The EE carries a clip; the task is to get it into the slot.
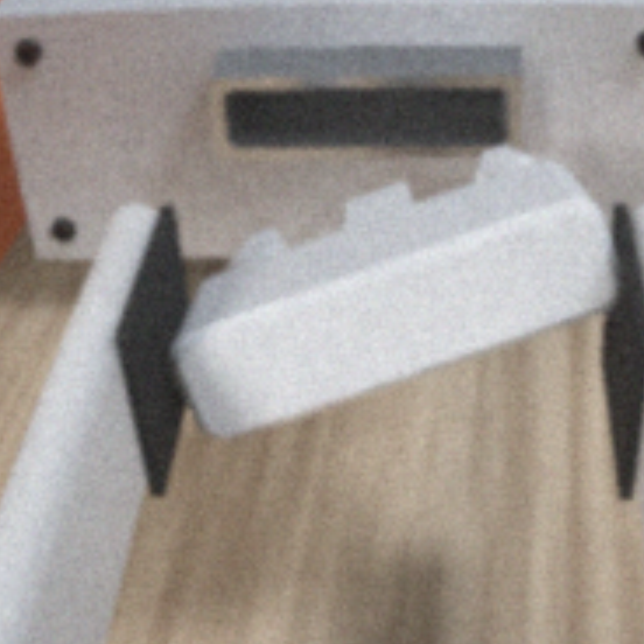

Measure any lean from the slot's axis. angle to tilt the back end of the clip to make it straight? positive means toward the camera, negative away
-20°
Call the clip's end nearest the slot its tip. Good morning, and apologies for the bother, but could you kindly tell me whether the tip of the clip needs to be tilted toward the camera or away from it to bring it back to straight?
Toward
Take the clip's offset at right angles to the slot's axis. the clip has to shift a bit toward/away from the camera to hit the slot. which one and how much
toward, 2.7 mm
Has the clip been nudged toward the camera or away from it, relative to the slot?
Away from it
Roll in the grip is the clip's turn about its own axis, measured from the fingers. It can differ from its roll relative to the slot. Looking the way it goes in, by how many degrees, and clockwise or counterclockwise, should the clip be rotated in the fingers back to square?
It should be rotated 19° clockwise back to square.
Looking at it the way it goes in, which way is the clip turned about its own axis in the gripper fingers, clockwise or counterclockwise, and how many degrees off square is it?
19° counterclockwise
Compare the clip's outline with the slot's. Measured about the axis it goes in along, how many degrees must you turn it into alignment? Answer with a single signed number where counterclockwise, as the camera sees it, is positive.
-18 degrees
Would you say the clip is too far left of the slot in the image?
No
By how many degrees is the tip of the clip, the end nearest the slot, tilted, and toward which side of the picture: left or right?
2° to the left
